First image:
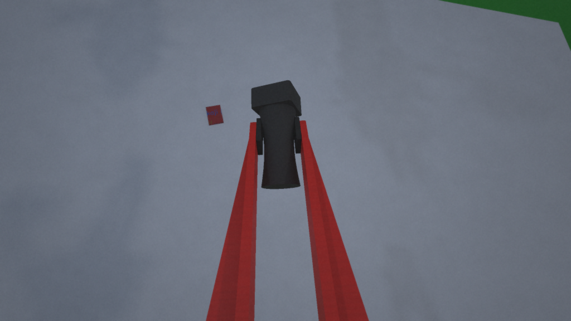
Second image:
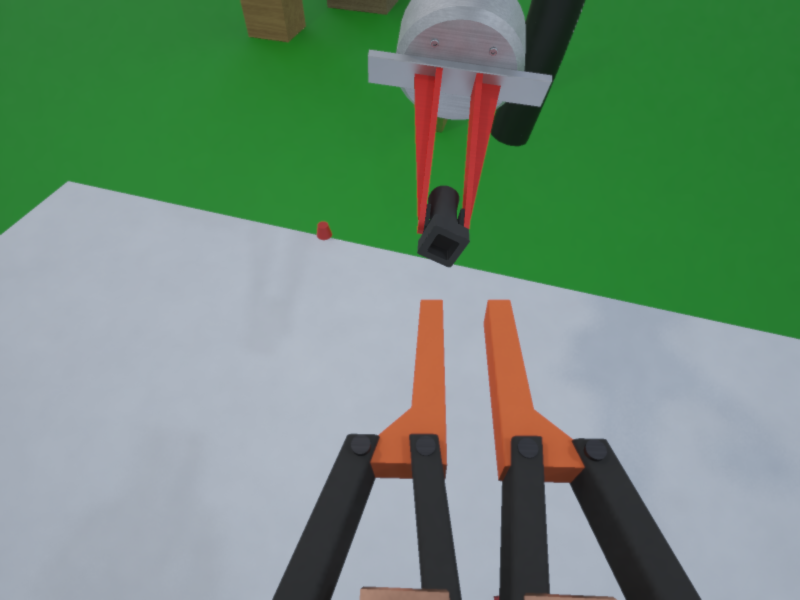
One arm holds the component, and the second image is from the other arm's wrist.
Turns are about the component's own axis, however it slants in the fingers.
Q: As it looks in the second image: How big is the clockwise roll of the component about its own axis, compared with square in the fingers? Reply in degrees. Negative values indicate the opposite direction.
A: 20
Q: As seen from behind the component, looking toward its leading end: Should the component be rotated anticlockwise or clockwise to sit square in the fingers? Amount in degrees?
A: 20° clockwise
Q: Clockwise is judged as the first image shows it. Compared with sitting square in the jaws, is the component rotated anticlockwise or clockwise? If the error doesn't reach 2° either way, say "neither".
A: anticlockwise
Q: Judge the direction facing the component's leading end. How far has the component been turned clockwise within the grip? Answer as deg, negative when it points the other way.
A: 20
